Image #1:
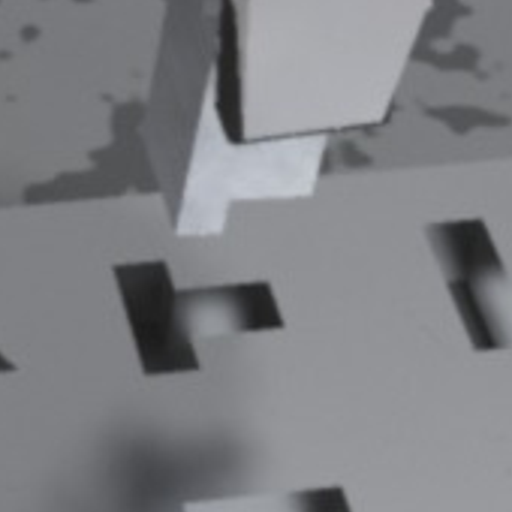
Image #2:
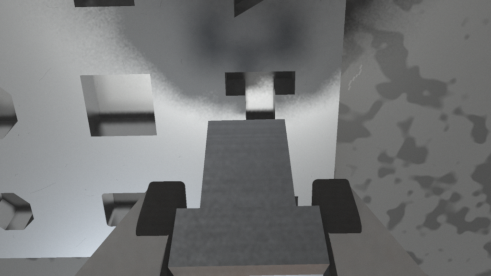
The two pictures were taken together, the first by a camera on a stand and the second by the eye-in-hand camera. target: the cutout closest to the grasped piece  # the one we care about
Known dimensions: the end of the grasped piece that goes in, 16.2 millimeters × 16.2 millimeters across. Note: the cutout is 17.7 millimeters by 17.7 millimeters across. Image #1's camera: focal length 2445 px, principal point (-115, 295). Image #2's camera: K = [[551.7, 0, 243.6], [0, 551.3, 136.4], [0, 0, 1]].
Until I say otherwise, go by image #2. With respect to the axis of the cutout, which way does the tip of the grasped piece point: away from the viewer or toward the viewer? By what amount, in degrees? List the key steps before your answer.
Tip at (247, 150)
30 mm back along its center line: (248, 246)
If it were straight, that would be at (247, 238)
The difference has a component of 8.6 px away from the viewer
At about 4.46 px/mm, that's 8.6 / 4.46 = 1.9 mm
Its back end leans asin(1.9 / 30) = 4° that way, so its tip points toward the viewer
Answer: 4° toward

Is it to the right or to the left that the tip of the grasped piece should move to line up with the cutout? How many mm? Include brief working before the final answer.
Tip at (247, 150), cutout at (260, 103)
Gap along the axis ≈ 23.8 mm
Pushed straight in, it lands at (246, 103)
Its miss has a component of 13.4 px to the left
Scale that way ≈ 3.87 px/mm
Offset = 13.4 / 3.87 = 3.5 mm
Answer: 3.5 mm right

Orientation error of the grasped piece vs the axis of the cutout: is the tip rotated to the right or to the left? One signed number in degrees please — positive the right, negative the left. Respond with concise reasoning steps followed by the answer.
Tip at (247, 150)
30 mm back along its center line: (248, 246)
If it were straight, that would be at (247, 238)
The difference has a component of 0.9 px to the right
At about 5.74 px/mm, that's 0.9 / 5.74 = 0.2 mm
Its back end leans asin(0.2 / 30) = 0° that way
Answer: 0
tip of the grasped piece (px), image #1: (230, 183)
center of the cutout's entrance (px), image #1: (202, 311)
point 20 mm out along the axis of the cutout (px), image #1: (220, 186)
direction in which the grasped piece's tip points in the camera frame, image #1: [-0.07, 0.70, 0.71]
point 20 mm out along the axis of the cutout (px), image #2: (262, 142)
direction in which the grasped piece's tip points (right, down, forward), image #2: [-0.01, -0.54, 0.84]
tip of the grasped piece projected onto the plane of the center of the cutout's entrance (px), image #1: (207, 333)

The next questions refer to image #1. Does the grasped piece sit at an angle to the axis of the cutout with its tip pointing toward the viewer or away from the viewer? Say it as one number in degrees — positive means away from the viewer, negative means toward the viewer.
-2

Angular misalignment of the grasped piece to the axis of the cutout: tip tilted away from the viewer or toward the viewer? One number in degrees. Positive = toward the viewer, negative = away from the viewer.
+2

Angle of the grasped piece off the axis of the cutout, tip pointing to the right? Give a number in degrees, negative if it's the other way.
-3
